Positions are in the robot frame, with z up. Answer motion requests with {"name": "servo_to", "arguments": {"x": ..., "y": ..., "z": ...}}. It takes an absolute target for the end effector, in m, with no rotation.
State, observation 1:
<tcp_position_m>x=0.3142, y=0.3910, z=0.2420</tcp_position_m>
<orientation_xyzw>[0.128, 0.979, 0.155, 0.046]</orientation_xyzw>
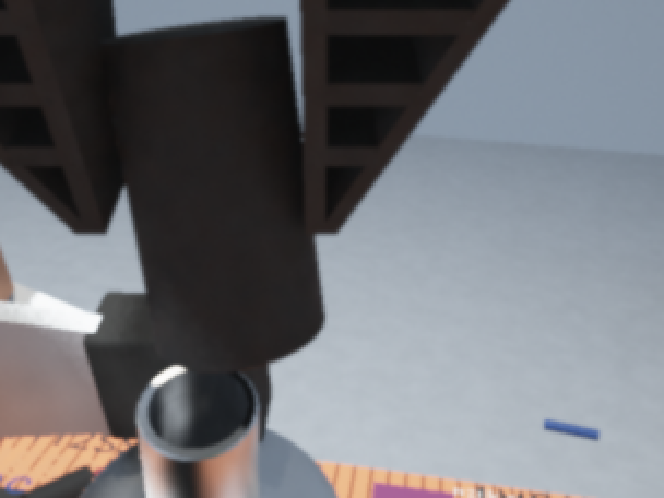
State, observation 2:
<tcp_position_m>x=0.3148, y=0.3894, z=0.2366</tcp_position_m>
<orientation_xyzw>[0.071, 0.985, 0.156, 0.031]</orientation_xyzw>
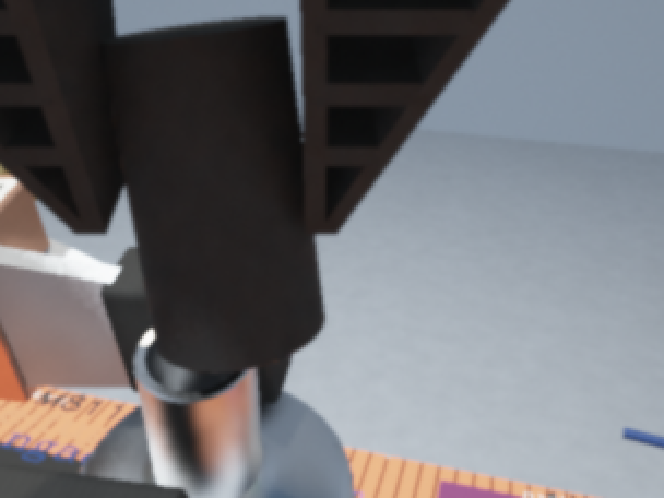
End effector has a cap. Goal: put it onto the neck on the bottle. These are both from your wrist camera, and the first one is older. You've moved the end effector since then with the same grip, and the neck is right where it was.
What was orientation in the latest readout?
[0.071, 0.985, 0.156, 0.031]
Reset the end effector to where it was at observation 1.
{"name": "servo_to", "arguments": {"x": 0.3142, "y": 0.3910, "z": 0.2420}}
